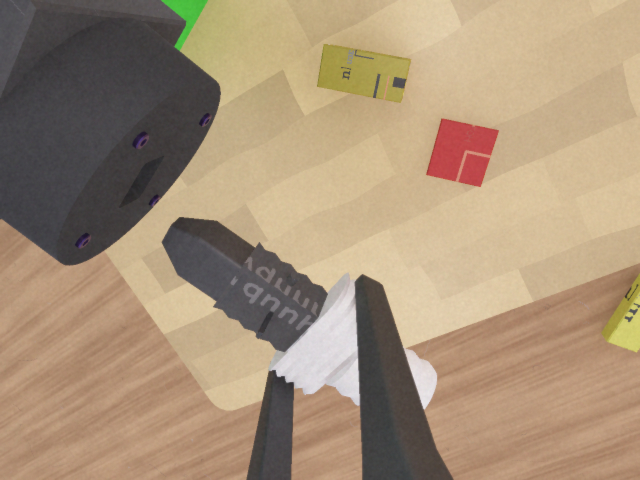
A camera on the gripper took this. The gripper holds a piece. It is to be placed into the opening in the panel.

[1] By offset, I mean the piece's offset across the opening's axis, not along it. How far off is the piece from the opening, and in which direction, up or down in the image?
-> 5.7 mm down
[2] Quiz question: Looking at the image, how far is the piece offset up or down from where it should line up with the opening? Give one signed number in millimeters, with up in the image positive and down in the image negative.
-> -5.7 mm
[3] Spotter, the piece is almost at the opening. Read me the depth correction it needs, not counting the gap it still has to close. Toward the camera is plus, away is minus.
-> -2.6 mm
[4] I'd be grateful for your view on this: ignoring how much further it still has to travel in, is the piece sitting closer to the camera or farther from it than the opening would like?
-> closer
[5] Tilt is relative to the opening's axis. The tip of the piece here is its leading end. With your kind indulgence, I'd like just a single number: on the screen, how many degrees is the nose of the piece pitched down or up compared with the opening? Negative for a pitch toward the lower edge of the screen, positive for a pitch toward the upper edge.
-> -3°
